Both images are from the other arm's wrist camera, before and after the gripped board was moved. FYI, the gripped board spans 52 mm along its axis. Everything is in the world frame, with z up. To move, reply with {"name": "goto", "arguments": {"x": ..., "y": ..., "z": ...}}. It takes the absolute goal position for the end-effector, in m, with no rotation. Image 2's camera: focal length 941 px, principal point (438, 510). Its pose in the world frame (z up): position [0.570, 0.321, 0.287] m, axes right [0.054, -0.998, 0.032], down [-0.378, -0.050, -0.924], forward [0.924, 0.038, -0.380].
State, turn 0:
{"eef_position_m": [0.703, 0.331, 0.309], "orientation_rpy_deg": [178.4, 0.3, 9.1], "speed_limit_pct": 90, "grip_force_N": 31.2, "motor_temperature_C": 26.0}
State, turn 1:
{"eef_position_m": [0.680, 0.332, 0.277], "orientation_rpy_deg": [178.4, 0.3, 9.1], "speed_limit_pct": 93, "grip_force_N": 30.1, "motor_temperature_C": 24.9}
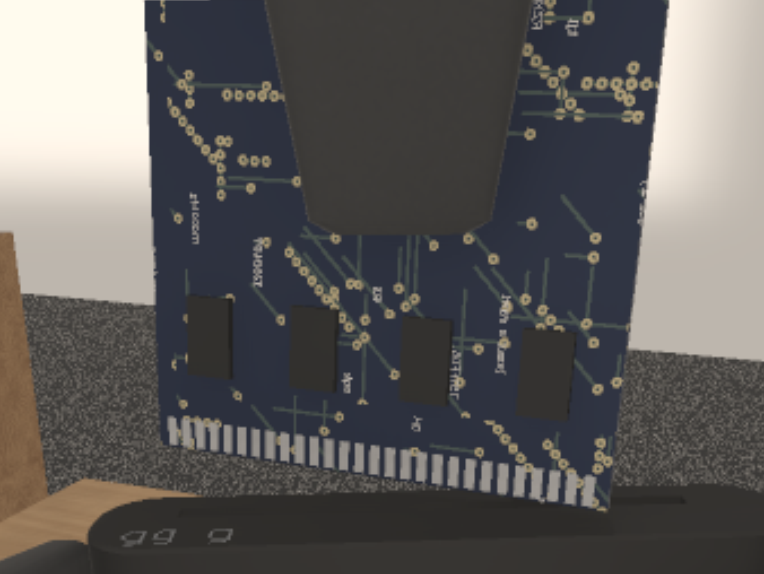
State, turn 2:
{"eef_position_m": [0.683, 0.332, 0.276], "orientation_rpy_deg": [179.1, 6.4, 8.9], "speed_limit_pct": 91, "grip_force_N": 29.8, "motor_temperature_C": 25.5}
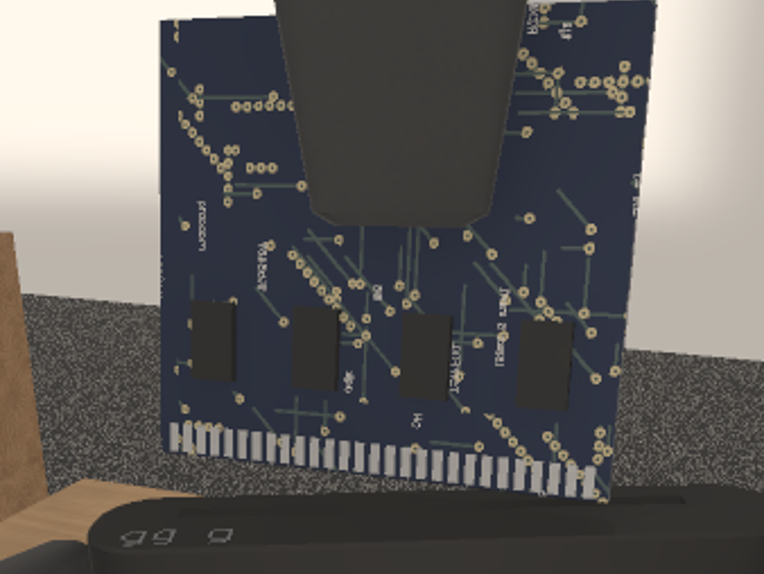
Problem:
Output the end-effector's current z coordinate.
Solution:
0.276 m

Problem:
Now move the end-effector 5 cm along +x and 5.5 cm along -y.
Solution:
{"name": "goto", "arguments": {"x": 0.733, "y": 0.277, "z": 0.276}}
